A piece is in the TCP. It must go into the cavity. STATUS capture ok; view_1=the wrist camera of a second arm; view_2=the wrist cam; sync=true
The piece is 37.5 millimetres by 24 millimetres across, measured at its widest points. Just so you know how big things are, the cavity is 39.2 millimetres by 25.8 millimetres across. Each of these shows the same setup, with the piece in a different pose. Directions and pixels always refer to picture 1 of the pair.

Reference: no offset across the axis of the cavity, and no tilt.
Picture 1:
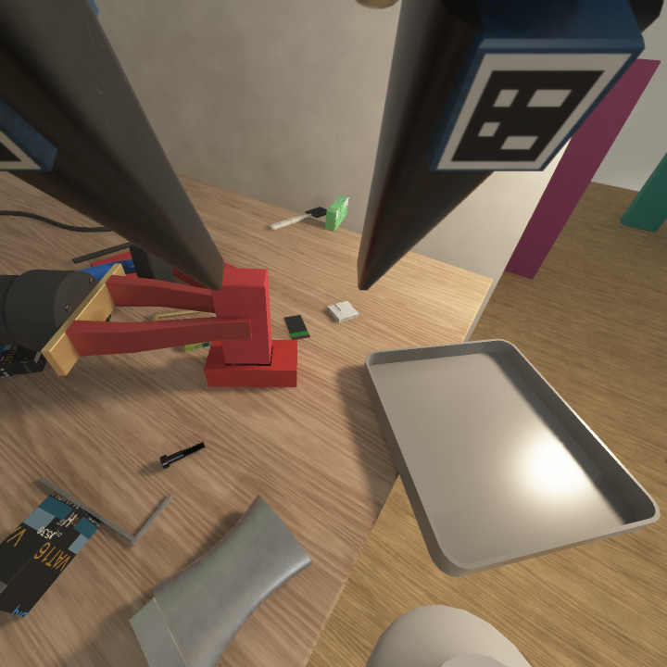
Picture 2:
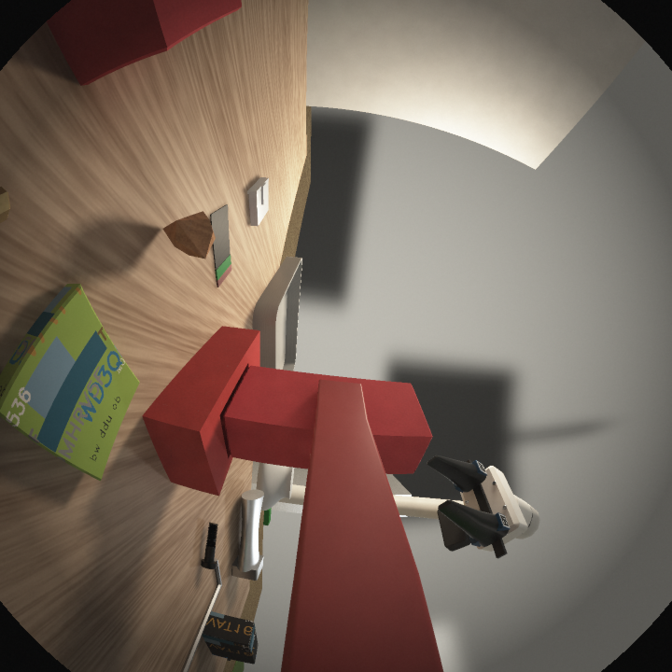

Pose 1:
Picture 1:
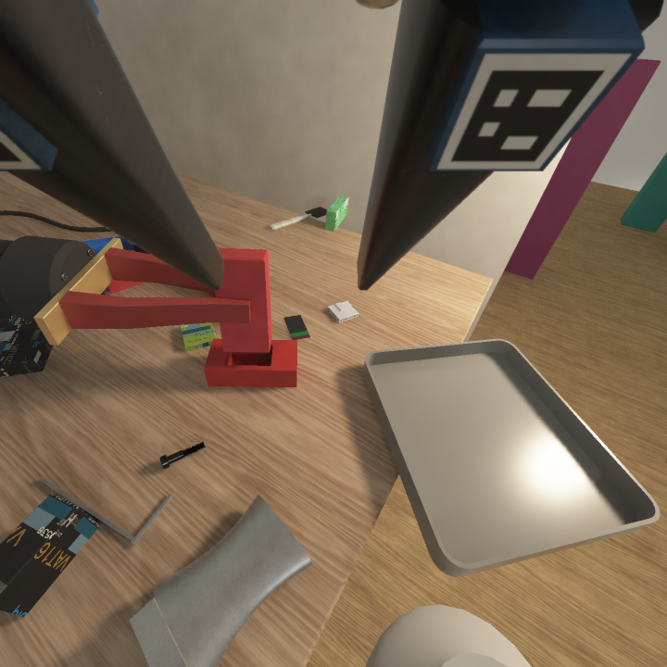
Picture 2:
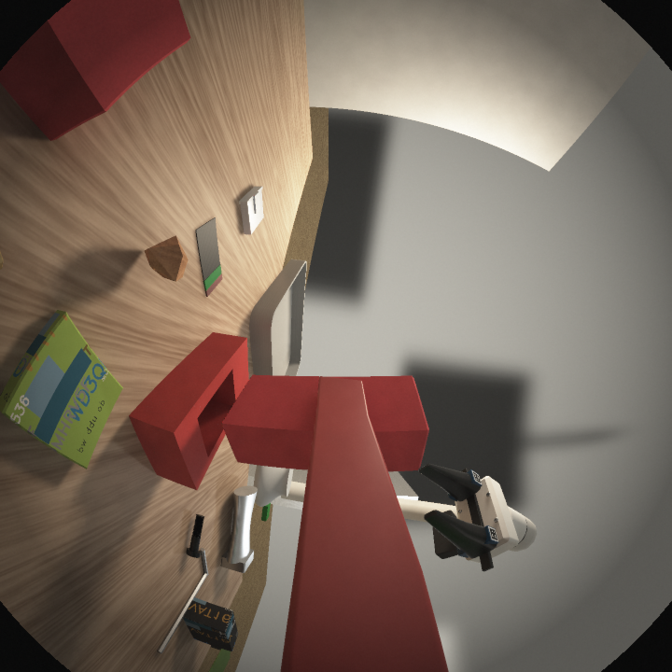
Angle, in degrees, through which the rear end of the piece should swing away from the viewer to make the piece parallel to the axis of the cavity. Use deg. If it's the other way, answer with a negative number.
-10
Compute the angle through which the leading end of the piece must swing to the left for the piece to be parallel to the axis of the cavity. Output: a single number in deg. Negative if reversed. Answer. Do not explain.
-1
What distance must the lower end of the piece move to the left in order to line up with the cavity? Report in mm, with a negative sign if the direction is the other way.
0.3
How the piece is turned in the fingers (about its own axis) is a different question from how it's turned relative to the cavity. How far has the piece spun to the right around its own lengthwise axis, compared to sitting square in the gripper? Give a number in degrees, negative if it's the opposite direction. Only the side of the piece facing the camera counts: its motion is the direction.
0
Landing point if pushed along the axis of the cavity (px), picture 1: [250, 354]
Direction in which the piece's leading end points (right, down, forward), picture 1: [-0.05, 0.84, 0.53]

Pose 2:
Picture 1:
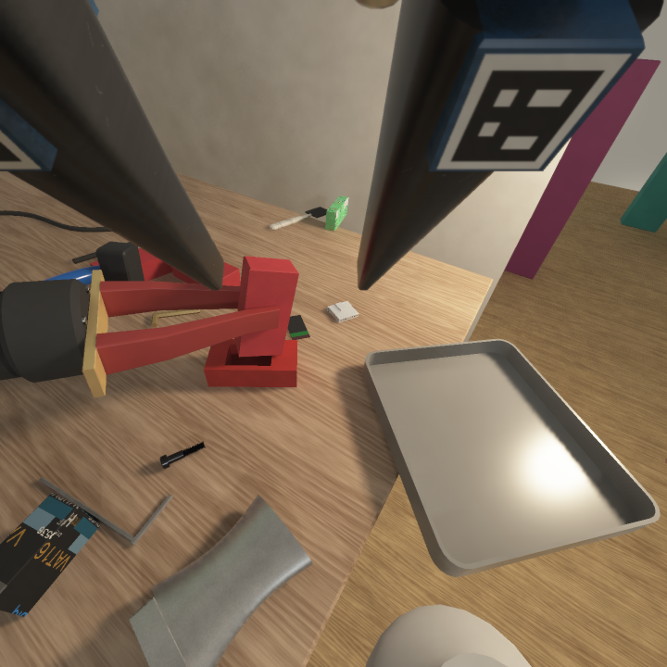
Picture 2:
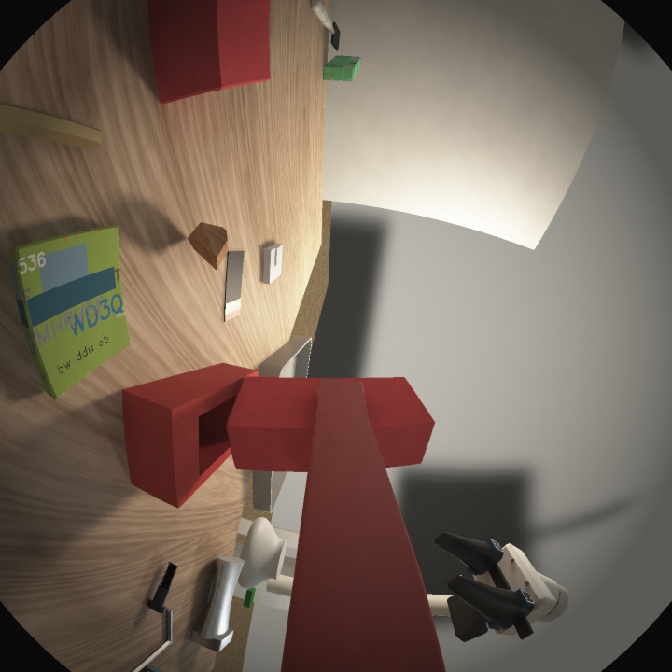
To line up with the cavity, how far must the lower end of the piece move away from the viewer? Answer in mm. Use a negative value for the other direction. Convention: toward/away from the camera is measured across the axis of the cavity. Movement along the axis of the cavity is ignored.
-2.3
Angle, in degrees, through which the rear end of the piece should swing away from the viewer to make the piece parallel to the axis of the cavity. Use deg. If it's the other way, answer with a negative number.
-6
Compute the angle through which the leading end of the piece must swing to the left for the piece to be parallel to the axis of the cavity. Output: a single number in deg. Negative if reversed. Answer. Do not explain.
-11
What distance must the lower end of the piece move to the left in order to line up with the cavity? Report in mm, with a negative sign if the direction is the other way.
7.7
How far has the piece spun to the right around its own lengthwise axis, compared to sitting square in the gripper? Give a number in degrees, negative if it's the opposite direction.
-5
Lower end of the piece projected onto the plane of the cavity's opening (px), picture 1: [258, 351]
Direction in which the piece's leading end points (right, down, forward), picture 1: [-0.24, 0.81, 0.54]

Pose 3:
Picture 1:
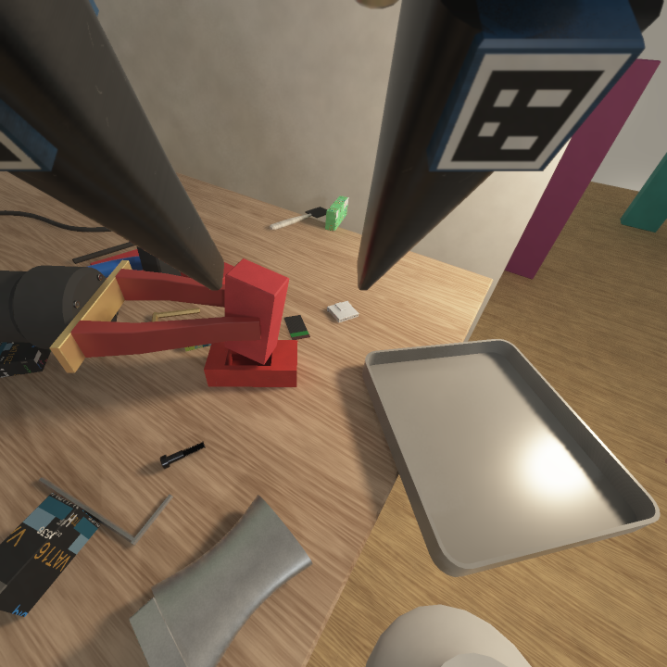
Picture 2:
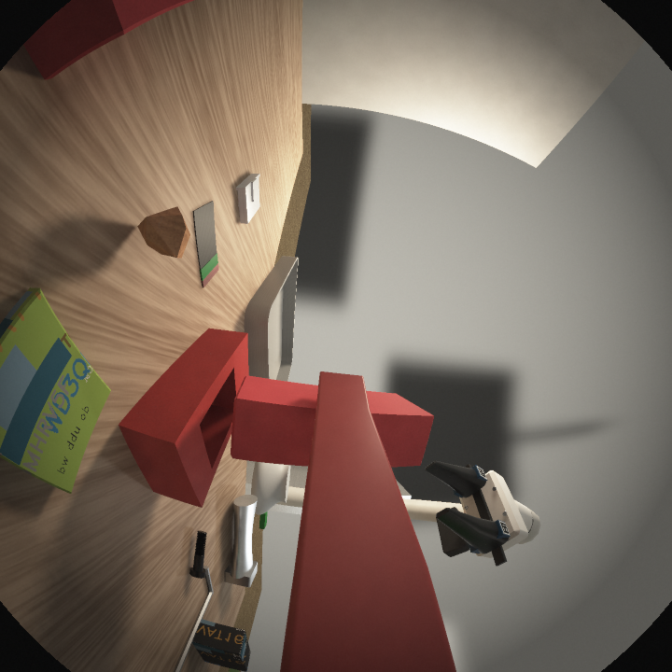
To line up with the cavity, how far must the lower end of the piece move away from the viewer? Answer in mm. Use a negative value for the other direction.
-2.4
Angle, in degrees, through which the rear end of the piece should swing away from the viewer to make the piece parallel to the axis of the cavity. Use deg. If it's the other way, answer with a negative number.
9
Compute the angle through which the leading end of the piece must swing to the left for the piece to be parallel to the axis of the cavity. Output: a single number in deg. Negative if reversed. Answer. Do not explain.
-7
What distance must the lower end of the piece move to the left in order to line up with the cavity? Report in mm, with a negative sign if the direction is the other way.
2.0
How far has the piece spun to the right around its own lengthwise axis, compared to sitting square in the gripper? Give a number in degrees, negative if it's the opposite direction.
-22
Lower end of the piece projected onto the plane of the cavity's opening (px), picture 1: [251, 352]
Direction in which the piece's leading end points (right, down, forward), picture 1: [-0.23, 0.64, 0.73]
